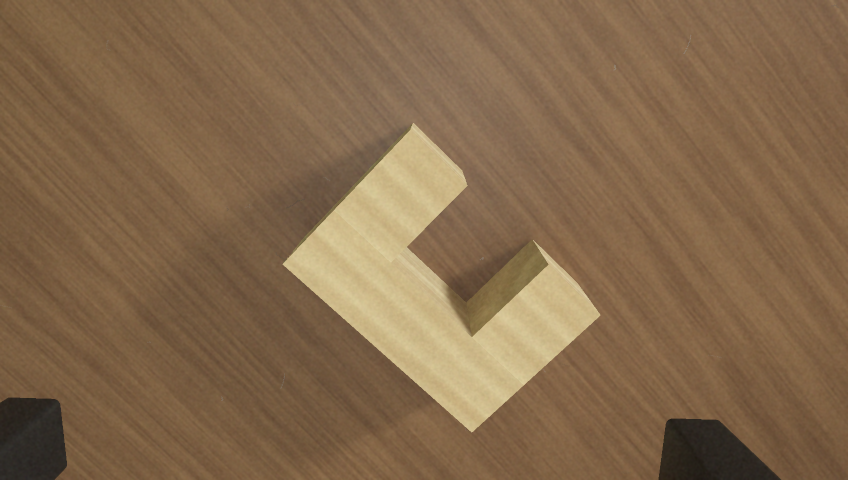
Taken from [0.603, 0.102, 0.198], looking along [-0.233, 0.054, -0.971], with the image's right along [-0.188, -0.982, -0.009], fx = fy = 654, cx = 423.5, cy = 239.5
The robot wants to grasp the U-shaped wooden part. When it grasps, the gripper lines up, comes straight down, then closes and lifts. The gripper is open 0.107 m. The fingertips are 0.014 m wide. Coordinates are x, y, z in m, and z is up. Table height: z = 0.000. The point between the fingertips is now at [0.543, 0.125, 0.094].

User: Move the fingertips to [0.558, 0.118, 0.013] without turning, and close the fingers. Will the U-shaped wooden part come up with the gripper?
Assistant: Yes

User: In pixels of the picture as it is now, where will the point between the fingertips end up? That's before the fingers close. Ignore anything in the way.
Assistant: [404, 243]

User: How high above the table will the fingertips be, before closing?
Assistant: 0.013 m

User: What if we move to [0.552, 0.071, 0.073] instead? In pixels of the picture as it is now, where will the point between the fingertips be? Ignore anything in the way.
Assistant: [626, 304]

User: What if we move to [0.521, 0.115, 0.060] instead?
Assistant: [440, 439]
